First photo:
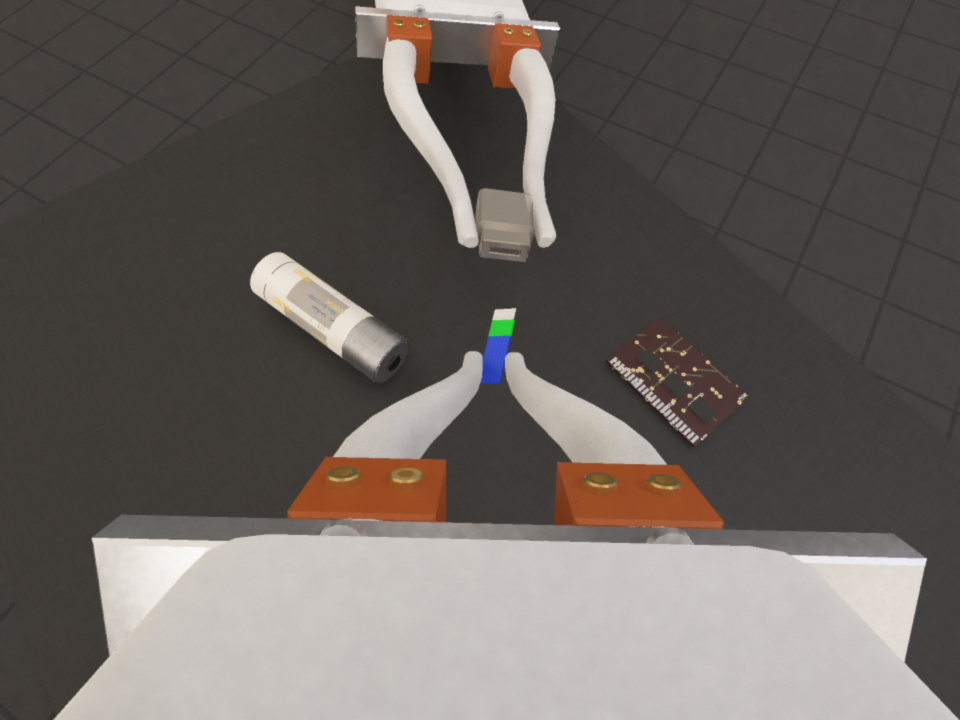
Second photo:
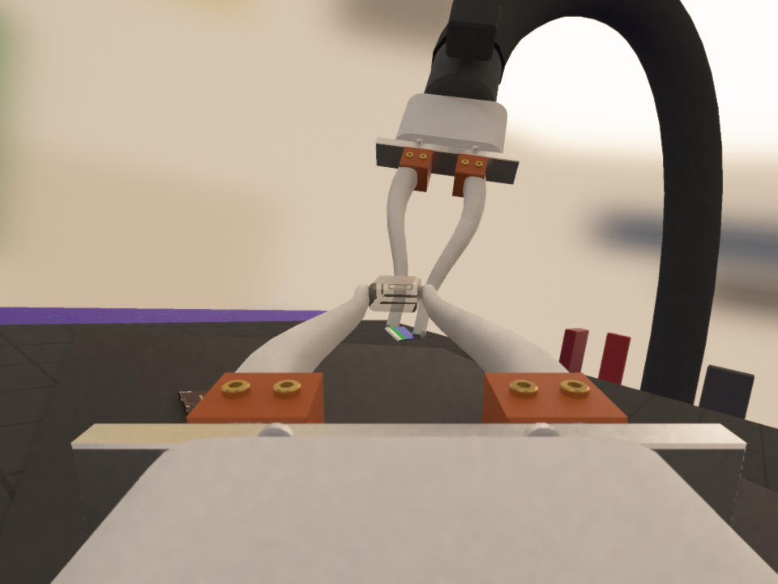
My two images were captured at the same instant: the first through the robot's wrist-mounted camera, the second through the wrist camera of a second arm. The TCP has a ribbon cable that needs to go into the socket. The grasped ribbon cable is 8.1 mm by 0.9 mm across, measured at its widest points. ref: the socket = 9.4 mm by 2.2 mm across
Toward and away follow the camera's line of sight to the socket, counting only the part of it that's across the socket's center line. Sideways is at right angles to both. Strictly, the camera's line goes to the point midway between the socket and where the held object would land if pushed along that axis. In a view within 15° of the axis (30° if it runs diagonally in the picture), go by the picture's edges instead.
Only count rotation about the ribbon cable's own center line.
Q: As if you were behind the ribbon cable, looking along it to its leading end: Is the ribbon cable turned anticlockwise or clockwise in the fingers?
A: Anticlockwise
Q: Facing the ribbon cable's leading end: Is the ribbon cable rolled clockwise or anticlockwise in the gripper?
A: Clockwise
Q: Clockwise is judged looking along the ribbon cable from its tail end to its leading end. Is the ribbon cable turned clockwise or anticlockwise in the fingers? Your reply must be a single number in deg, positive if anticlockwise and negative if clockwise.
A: +30
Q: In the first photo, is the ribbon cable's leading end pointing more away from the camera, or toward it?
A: Away
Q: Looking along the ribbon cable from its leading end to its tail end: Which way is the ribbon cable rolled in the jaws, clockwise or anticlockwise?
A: Clockwise
